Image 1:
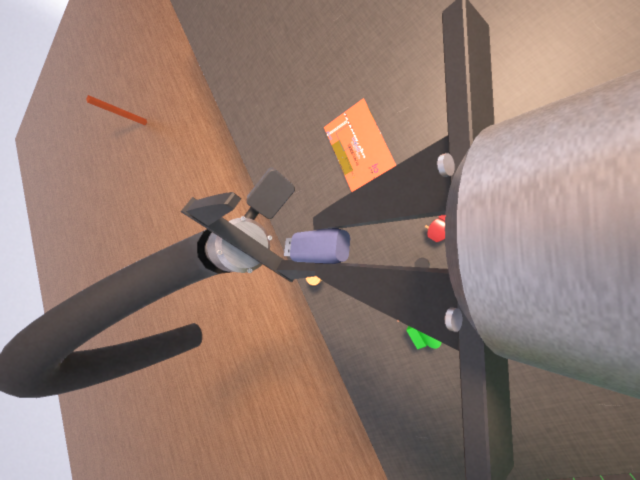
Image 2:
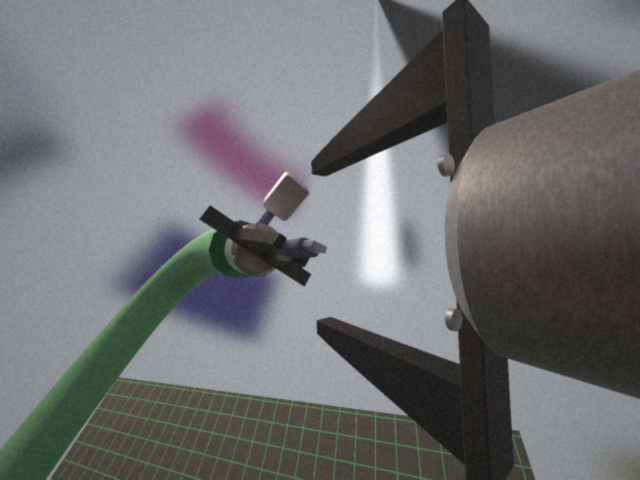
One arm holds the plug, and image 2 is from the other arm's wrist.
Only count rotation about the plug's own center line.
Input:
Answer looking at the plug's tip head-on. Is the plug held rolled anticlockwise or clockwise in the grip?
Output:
Anticlockwise

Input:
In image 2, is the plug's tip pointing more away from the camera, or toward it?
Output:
Toward

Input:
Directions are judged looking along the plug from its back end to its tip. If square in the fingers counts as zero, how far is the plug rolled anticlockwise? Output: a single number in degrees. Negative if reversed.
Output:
-10

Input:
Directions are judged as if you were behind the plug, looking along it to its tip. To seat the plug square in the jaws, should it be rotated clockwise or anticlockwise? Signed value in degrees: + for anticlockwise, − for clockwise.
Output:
10

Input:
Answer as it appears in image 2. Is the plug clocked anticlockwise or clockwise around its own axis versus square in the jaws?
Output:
Anticlockwise
